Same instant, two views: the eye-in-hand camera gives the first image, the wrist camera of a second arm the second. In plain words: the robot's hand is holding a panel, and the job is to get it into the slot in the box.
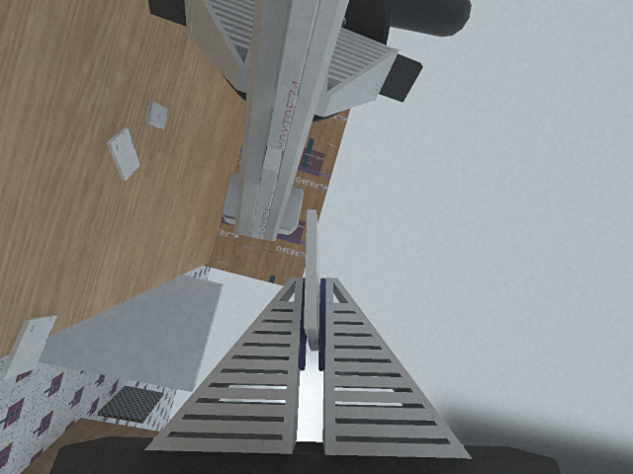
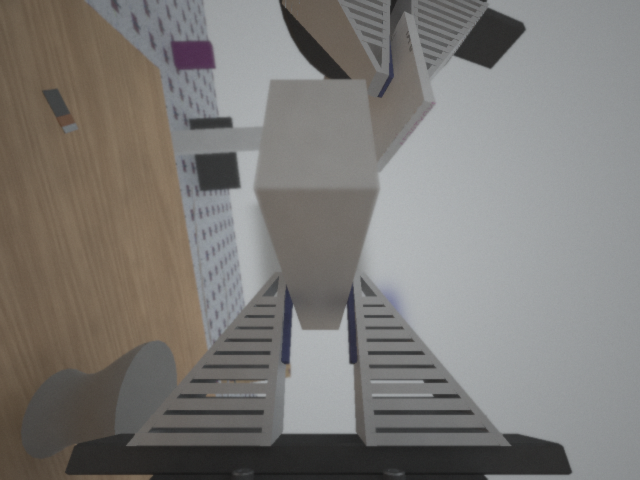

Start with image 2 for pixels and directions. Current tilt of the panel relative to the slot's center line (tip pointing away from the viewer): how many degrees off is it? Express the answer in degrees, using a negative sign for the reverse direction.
0

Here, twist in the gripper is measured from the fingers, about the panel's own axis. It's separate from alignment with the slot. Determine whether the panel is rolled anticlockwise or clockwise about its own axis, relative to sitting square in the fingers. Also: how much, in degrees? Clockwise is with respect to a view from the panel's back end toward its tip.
4 degrees anticlockwise

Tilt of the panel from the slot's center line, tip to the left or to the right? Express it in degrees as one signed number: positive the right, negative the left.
-2

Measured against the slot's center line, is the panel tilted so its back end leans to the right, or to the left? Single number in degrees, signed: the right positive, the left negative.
2

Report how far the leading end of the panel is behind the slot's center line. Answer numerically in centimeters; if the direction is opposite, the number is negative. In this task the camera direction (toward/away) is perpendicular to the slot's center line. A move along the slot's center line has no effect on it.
0.51

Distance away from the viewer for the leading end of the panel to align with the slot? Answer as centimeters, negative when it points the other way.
-0.51

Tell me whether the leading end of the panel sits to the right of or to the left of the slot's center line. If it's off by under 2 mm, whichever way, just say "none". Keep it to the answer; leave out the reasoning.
Right

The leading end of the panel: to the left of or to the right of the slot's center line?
Right

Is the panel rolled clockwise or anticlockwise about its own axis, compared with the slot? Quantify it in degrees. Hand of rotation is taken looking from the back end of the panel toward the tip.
20 degrees anticlockwise
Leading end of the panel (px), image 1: (313, 230)
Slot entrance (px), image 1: (261, 212)
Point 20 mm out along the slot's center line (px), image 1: (253, 253)
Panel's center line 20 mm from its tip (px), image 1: (313, 274)
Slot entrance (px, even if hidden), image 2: (321, 151)
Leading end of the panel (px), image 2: (398, 142)
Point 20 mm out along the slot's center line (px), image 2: (321, 104)
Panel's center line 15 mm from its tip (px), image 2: (393, 107)
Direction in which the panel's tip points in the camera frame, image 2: [-0.03, 0.89, -0.46]
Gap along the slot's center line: 0.45 cm
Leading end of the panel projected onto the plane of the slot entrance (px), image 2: (401, 153)
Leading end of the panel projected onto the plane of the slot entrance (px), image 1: (314, 222)
